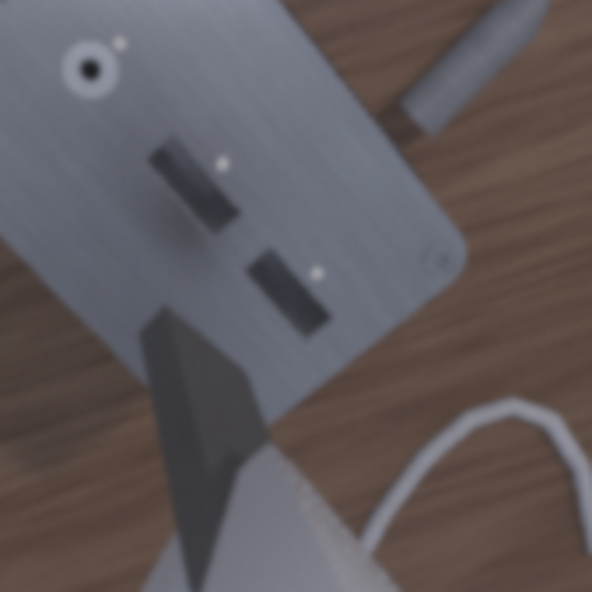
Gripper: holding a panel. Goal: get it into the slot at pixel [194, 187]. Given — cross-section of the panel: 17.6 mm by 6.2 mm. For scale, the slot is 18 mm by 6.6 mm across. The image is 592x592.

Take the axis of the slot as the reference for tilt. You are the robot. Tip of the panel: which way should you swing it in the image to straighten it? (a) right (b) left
a
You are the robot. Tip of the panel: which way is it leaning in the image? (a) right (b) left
b
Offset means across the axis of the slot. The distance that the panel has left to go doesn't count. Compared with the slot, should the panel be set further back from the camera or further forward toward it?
Further forward
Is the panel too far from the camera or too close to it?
Too far from the camera, by 17.1 mm.
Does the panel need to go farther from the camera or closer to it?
Closer to the camera, by 17.1 mm.
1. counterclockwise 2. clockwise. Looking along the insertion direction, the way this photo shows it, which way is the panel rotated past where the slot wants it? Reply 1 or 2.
1
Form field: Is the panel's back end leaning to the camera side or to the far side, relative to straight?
The back end leans 2° to the far side.
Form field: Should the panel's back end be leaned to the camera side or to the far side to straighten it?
The back end should be leaned 2° to the camera side.
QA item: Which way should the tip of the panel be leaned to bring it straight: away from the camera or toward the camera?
The tip should be leaned 2° away from the camera.
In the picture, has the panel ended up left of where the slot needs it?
Yes
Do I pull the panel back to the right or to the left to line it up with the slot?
right
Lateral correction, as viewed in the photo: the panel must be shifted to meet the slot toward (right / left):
Right
